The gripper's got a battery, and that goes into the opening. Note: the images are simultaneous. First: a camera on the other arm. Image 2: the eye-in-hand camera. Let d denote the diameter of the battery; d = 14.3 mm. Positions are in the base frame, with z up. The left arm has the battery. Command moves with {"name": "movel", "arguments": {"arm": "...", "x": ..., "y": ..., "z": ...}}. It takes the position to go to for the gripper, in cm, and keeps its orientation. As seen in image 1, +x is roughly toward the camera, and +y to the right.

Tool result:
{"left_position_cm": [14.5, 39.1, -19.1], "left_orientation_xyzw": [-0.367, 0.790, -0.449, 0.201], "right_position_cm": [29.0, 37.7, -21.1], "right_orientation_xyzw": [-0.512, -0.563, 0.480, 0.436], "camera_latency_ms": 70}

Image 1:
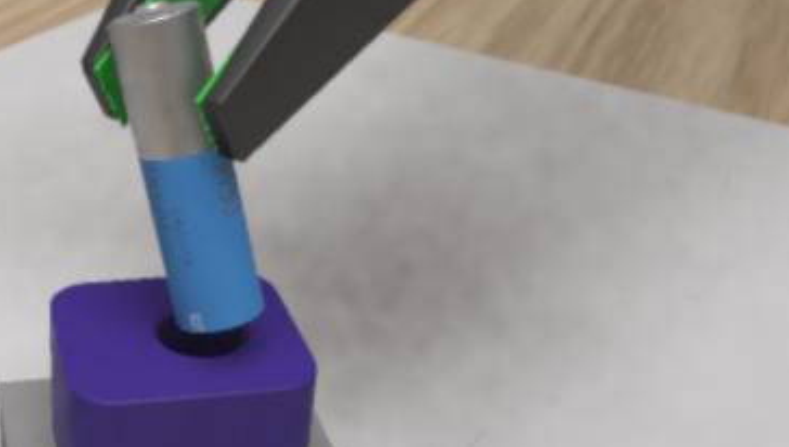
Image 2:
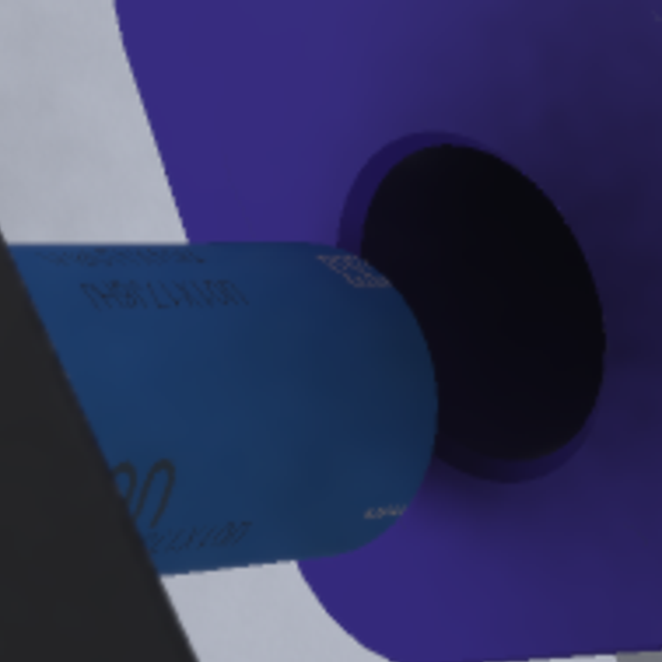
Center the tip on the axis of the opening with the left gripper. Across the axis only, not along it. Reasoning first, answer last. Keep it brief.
Now at [14.5, 39.1, -19.1]
Move by [-0.5, -0.3, 0.0]
x: 14.5 - 0.5 = 14.0
y: 39.1 - 0.3 = 38.8
z: -19.1 + 0.0 = -19.1
Answer: {"name": "movel", "arguments": {"arm": "left", "x": 14.0, "y": 38.8, "z": -19.1}}
